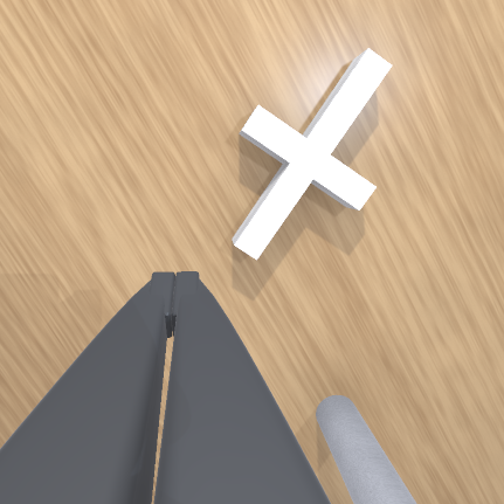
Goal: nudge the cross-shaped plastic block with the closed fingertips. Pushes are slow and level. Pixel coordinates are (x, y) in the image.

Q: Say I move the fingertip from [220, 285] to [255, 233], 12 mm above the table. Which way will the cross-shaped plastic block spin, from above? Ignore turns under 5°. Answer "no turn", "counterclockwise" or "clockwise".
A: no turn
